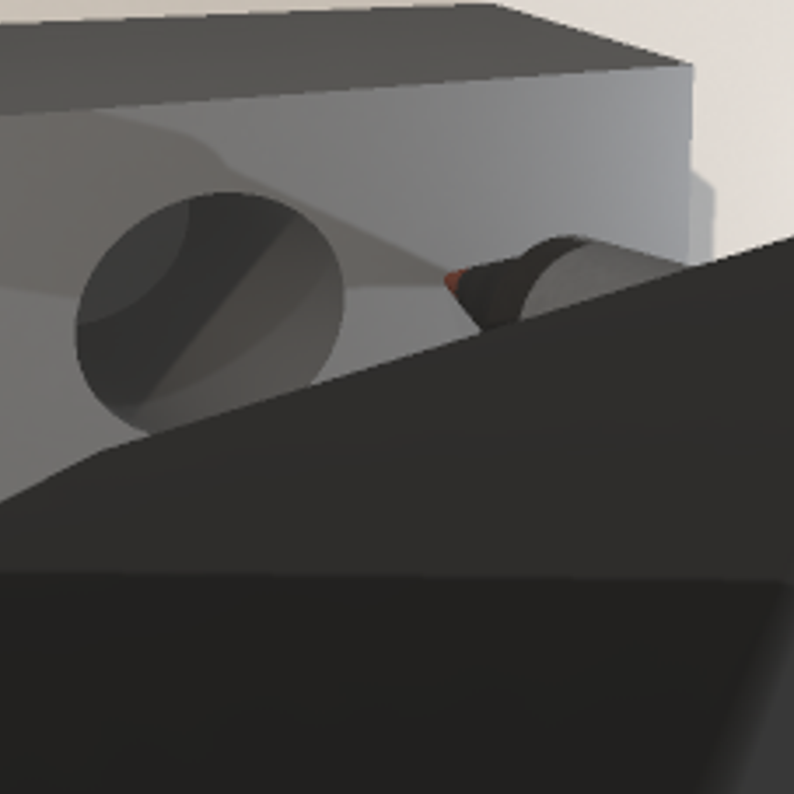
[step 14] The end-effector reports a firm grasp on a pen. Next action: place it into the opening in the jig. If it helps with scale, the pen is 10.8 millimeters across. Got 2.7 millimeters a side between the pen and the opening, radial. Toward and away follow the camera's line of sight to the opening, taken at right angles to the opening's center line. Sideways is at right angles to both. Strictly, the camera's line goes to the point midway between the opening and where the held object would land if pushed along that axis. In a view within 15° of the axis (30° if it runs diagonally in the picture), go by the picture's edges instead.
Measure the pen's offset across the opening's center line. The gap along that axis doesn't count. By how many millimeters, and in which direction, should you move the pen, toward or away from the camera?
12.1 mm toward the camera
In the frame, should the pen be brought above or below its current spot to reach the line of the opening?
Below
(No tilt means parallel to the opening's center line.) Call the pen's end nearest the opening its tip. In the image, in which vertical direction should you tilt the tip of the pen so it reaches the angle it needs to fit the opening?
Up
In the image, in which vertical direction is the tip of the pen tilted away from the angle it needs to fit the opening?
Down
